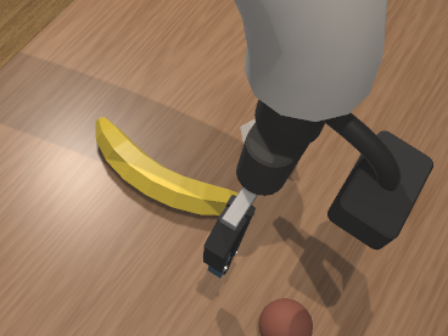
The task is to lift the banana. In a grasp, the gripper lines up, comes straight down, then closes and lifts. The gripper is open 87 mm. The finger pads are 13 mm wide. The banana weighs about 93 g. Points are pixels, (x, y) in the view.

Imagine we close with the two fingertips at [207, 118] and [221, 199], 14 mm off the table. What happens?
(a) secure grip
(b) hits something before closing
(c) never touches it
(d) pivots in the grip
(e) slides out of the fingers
b
